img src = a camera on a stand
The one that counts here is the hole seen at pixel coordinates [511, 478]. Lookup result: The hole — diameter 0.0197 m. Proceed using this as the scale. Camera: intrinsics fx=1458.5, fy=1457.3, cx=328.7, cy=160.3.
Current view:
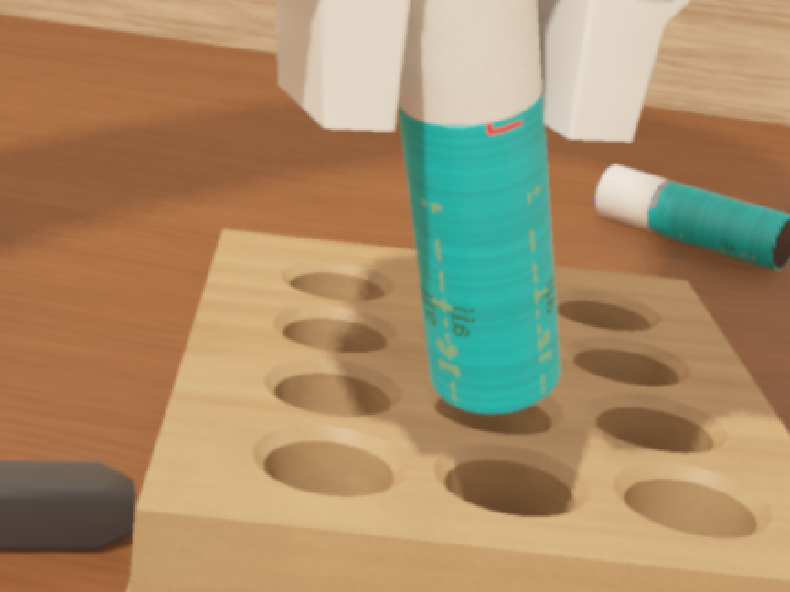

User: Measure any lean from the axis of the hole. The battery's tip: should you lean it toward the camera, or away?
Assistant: toward
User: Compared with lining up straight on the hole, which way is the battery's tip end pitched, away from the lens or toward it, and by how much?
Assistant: Away from the lens, 17°
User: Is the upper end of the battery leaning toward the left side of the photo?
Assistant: Yes
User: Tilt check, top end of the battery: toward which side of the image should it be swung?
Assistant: Right
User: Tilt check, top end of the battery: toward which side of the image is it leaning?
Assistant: Left
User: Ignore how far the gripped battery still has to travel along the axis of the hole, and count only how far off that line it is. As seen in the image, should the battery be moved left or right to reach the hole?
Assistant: Right
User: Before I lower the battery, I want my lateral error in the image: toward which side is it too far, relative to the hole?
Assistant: The left.
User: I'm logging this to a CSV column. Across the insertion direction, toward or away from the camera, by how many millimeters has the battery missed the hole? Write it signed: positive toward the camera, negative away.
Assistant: 9.3
